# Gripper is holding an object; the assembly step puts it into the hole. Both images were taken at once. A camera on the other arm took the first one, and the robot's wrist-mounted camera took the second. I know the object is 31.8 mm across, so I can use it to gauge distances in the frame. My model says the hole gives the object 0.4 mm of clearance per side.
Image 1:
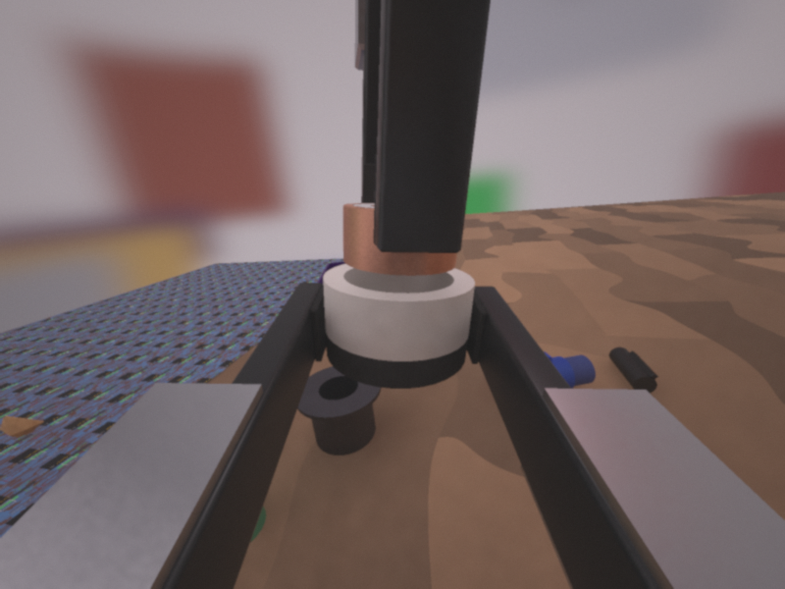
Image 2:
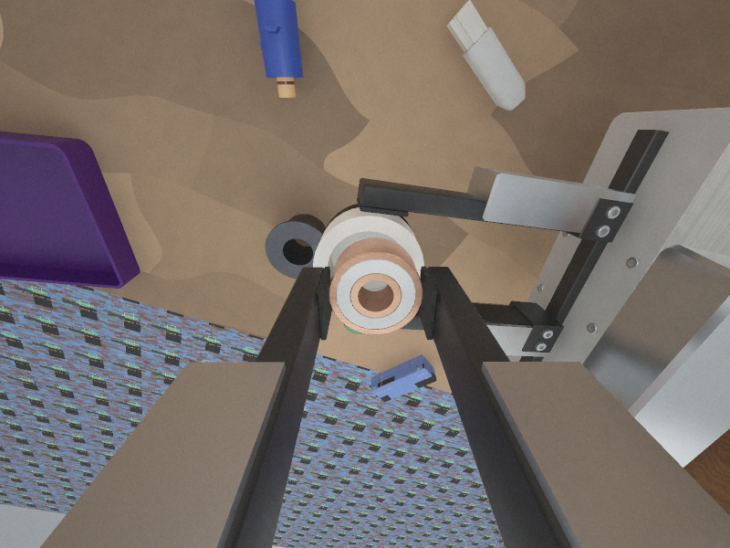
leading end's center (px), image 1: [399, 260]
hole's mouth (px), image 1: [398, 275]
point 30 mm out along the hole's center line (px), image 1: [403, 167]
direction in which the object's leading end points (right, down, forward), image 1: [-0.05, 0.95, 0.32]
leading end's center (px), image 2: [374, 277]
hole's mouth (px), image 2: [368, 270]
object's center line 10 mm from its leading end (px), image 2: [375, 289]
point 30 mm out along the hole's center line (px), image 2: [369, 312]
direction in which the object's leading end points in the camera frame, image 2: [0.00, -0.42, 0.91]
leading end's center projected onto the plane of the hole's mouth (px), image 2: [374, 271]
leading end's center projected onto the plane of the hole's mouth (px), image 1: [398, 277]
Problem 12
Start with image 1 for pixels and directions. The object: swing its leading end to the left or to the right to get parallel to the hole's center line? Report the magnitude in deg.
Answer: 1° right
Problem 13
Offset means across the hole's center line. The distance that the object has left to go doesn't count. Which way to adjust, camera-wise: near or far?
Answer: Far.
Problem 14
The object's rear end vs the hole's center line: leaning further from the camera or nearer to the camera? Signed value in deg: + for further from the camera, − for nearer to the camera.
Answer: 0
